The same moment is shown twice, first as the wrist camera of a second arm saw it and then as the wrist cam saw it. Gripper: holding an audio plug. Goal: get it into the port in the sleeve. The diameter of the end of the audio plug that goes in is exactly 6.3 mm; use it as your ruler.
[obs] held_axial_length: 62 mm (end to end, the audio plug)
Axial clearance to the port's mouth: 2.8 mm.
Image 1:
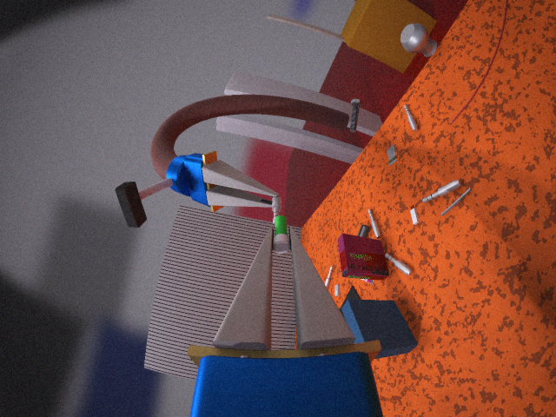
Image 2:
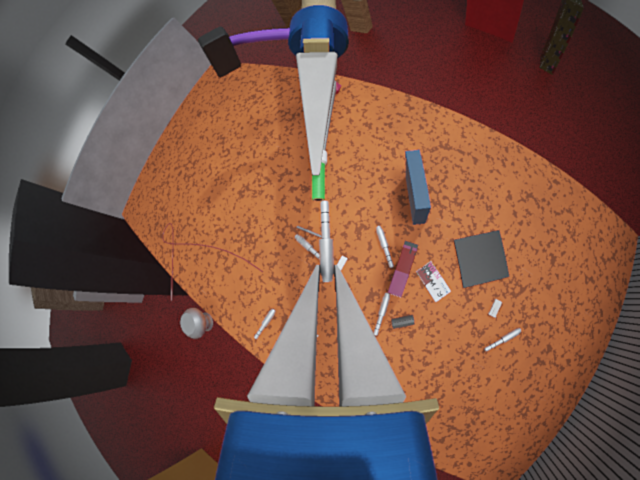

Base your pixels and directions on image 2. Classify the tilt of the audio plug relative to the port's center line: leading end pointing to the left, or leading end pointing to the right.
Left
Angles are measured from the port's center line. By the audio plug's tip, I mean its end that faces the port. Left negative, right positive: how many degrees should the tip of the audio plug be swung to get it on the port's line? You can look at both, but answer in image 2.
2.1°
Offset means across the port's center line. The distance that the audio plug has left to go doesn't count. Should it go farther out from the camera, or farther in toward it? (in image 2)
Farther out from the camera, 4.4 mm.
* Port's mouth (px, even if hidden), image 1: (280, 219)
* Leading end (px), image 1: (276, 222)
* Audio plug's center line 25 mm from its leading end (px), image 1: (276, 211)
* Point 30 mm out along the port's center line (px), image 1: (280, 205)
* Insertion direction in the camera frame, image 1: [0.01, 0.50, -0.86]
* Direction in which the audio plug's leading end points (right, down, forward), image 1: [0.01, 0.47, -0.88]
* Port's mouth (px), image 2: (318, 199)
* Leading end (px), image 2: (324, 201)
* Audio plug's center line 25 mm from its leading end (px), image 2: (325, 233)
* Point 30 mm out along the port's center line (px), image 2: (318, 236)
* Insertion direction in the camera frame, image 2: [0.00, -0.99, 0.11]
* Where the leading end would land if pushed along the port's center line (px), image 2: (324, 198)
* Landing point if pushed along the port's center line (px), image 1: (276, 224)
